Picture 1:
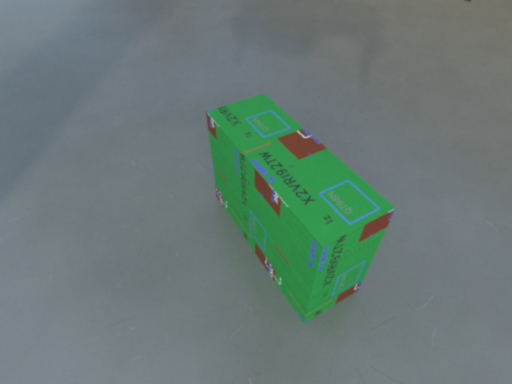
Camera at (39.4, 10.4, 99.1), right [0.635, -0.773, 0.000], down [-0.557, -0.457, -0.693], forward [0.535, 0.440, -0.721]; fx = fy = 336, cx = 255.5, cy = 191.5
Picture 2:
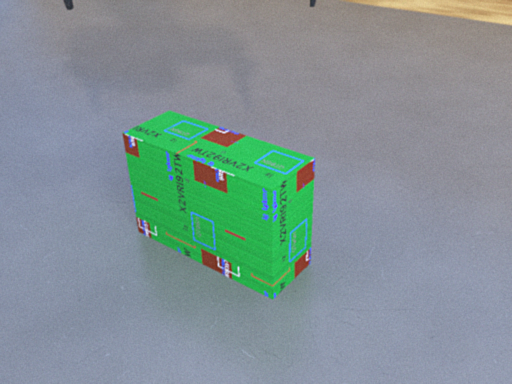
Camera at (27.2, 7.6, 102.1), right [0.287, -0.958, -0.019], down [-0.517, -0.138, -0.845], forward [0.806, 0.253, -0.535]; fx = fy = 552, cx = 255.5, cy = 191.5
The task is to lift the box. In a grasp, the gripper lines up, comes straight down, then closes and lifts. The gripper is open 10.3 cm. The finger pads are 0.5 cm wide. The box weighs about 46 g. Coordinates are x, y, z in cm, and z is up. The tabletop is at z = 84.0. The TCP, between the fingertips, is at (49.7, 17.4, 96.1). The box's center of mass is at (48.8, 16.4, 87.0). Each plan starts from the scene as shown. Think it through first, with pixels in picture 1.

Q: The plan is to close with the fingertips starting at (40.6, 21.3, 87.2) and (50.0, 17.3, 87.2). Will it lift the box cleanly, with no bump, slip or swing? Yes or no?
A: Open fingertips: (69, 255) and (282, 176)
Their height above the table: 3.2 cm
Way in: a finger hits the box at (289, 133).
Answer: No

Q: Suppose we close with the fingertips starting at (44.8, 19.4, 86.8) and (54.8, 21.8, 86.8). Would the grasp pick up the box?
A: Open fingertips: (180, 223) and (269, 113)
Their height above the table: 2.8 cm
Way in: clear.
The fingers overlap it by 3.3 cm from their tips.
They only catch its edge, so the first finger pushes it aside.
Answer: No.

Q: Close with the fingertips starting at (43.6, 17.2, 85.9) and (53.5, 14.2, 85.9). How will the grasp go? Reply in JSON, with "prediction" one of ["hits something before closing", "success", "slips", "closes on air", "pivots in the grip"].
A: Open fingertips: (196, 277) and (362, 185)
Their height above the table: 1.9 cm
Way in: clear.
The fingers overlap it by 4.2 cm from their tips.
Width at the pads: 3.2 cm
Once gripped, the pads press on it head-on.
Weight: about 46 g
Center of mass: (282, 200), 0.7 cm horizontally from the middle of where it's gripped
The pads can hold that.
Answer: {"prediction": "success"}

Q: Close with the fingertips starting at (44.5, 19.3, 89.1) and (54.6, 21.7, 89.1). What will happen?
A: Open fingertips: (167, 192) and (269, 81)
Their height above the table: 5.1 cm
Way in: clear.
The fingers overlap it by 0.9 cm from their tips.
They meet a corner or a slope.
That's too steep for friction to hold.
Answer: It slips out as the fingers close.

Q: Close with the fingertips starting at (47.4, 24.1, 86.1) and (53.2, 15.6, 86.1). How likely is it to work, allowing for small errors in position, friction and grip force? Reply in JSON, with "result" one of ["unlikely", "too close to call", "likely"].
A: Open fingertips: (161, 163) and (339, 173)
Their height above the table: 2.1 cm
Way in: clear.
The fingers overlap it by 3.9 cm from their tips.
They meet a corner or a slope.
That's too steep for friction to hold.
Answer: {"result": "unlikely"}

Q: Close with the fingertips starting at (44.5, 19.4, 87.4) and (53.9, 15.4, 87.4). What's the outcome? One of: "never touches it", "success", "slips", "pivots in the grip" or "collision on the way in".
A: Open fingertips: (171, 218) and (353, 151)
Their height above the table: 3.4 cm
Way in: clear.
The fingers overlap it by 2.6 cm from their tips.
Width at the pads: 3.2 cm
Once gripped, the pads press on it head-on.
Weight: about 46 g
Center of mass: (282, 200), 1.1 cm horizontally from the middle of where it's gripped
The pads can hold that.
Answer: success
